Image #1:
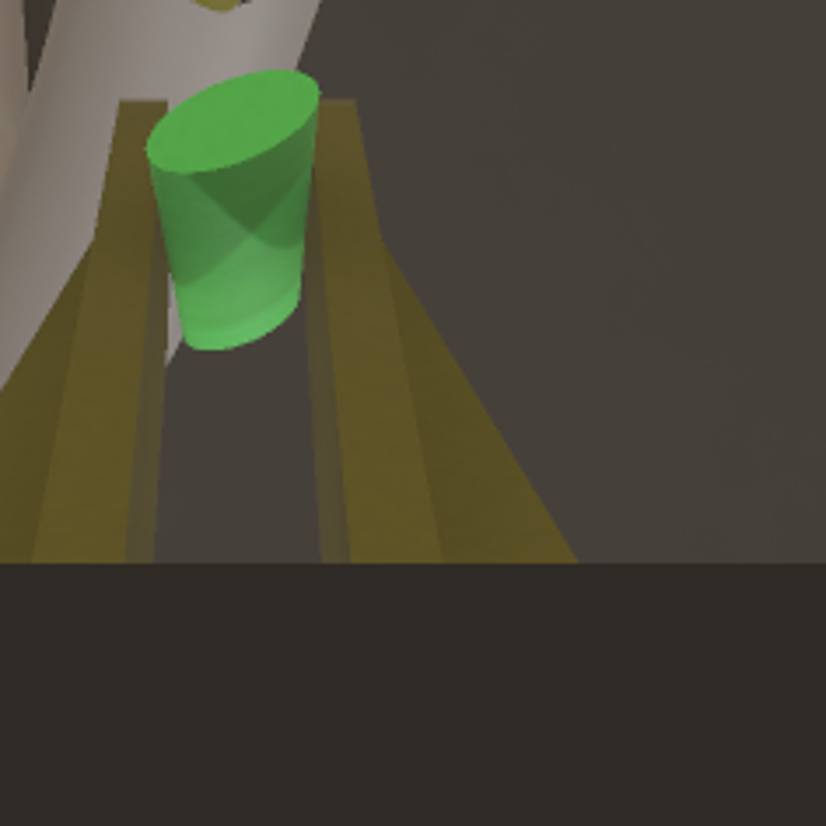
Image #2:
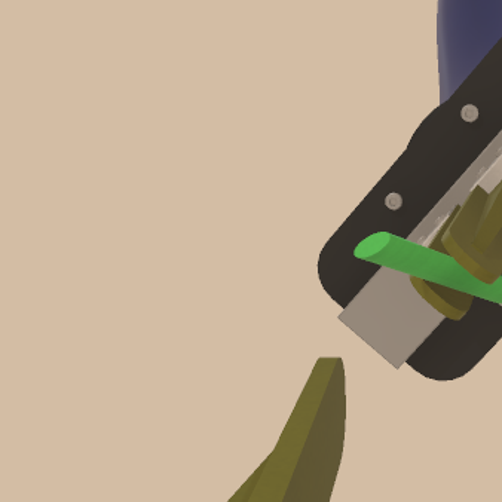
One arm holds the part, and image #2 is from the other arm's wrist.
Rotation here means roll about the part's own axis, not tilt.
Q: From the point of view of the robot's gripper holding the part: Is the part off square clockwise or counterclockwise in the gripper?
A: counterclockwise
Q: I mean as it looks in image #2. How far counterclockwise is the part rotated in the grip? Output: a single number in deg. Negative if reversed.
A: -23
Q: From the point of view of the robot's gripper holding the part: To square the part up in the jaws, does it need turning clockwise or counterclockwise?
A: clockwise
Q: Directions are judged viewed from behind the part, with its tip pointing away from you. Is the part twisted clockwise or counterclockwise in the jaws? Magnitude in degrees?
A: counterclockwise, 23°
